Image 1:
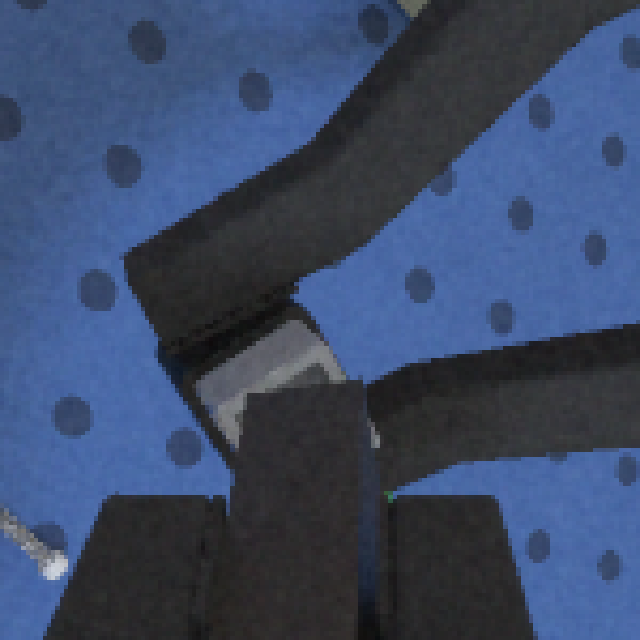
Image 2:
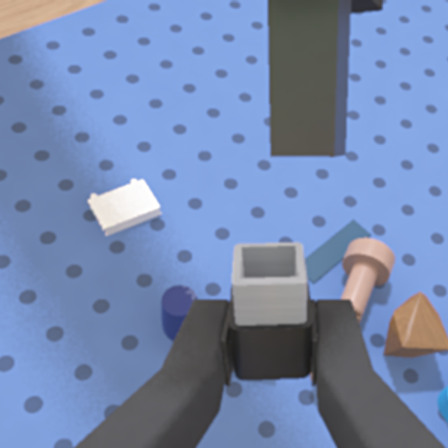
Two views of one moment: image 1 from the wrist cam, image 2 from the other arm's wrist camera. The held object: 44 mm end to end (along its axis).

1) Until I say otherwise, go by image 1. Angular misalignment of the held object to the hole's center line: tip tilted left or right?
Right
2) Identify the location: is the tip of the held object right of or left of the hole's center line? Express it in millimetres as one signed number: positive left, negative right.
+4.6
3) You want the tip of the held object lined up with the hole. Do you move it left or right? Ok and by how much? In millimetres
Right, 4.6 mm
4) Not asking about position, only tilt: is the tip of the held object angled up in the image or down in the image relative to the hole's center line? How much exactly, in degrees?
Up, 8.7°
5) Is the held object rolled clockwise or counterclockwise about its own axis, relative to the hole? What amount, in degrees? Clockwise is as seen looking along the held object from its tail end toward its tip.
Clockwise, 18.3°
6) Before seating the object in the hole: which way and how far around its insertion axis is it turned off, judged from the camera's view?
clockwise 18.3°
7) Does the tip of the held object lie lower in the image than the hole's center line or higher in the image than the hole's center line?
Higher
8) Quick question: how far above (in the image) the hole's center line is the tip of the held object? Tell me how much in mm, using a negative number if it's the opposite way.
+6.6
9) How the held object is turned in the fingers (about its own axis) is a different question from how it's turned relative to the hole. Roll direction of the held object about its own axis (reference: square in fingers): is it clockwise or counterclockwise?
Counterclockwise
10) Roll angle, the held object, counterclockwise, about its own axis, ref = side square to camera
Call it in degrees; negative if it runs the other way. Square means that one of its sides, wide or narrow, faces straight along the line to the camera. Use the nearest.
+13.8
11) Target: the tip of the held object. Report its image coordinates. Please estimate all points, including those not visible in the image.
x=314, y=437
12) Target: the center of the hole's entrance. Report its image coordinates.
x=300, y=429
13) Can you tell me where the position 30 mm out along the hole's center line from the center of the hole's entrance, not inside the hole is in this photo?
x=387, y=524
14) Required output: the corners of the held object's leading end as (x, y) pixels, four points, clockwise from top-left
x=246, y=393, x=362, y=378, x=379, y=479, x=269, y=494
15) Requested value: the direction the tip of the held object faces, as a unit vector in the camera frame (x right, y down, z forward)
[-0.02, -0.57, 0.82]
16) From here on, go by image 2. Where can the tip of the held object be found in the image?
x=309, y=155
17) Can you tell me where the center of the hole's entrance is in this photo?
x=269, y=261
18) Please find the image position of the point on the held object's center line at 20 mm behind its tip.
x=310, y=26
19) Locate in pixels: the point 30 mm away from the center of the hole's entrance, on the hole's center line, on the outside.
x=263, y=109
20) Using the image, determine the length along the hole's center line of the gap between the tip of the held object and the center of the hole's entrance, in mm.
21.6 mm
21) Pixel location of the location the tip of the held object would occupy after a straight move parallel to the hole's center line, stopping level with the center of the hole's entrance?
x=307, y=257
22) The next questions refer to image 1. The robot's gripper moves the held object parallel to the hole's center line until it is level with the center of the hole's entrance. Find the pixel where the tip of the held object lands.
x=258, y=376
